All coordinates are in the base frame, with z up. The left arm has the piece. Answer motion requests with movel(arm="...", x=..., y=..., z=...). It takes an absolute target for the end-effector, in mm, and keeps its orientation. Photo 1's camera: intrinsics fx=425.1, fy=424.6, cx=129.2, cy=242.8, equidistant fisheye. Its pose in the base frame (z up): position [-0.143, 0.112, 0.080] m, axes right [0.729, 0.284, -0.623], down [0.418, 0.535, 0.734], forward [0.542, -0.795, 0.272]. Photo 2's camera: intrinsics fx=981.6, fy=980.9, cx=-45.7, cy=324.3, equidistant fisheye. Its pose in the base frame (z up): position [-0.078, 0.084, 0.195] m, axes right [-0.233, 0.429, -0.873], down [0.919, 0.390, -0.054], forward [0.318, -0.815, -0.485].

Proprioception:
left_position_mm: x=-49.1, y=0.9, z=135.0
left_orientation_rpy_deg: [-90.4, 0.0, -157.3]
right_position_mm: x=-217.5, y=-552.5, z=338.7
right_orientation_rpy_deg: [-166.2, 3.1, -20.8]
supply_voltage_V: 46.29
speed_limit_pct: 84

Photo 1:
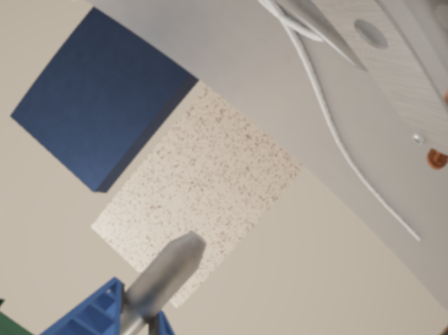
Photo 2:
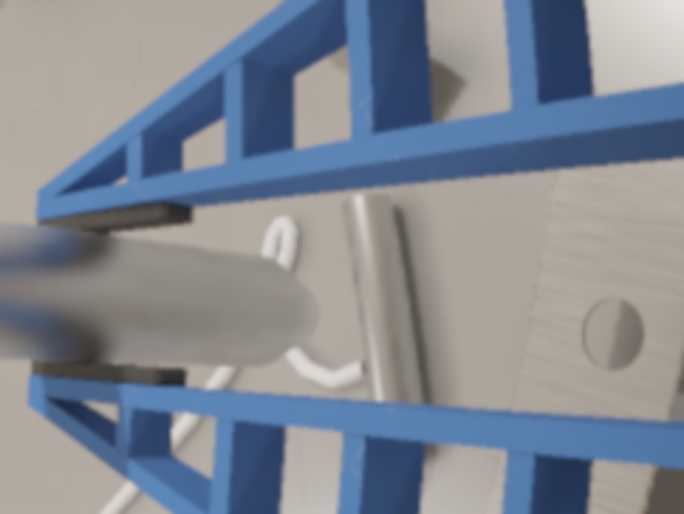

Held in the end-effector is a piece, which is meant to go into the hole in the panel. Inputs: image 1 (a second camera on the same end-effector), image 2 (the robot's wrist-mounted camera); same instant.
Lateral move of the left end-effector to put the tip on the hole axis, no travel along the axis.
movel(arm="left", x=-52.7, y=5.0, z=135.0)
